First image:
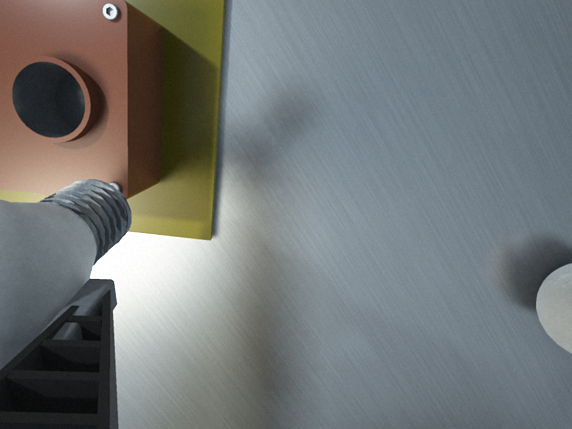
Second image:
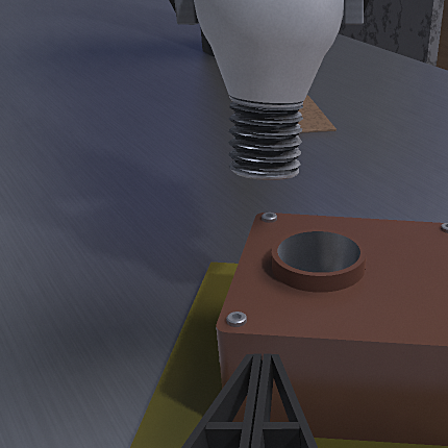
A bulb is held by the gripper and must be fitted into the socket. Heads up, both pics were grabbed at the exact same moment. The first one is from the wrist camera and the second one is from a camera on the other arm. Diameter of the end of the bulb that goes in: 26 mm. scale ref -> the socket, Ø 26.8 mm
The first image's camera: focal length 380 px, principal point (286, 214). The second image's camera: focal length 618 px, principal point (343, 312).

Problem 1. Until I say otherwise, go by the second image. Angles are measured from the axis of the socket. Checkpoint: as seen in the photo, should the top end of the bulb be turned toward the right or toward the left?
left
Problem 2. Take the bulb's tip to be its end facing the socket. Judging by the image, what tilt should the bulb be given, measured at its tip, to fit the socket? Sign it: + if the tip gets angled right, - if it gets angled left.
3°
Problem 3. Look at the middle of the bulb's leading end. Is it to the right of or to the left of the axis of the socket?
left
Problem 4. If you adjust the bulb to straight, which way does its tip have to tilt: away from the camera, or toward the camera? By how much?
Away from the camera, 7 degrees
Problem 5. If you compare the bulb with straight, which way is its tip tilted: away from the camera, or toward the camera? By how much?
Toward the camera, 7 degrees
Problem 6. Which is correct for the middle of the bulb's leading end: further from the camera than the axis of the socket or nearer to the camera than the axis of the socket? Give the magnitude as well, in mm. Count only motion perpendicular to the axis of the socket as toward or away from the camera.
39.4 mm further
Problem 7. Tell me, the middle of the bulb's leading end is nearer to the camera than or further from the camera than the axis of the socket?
further
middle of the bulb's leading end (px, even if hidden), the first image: (99, 211)
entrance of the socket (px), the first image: (48, 100)
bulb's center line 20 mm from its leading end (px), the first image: (65, 234)
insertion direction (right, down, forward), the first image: [0.02, -0.25, 0.97]
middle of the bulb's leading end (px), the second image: (264, 170)
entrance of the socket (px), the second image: (319, 250)
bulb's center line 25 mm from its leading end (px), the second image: (266, 99)
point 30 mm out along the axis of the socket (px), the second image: (321, 162)
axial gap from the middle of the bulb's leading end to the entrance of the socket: 10.8 mm
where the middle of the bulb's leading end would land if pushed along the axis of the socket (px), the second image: (265, 198)
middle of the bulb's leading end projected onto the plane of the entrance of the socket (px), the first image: (112, 204)
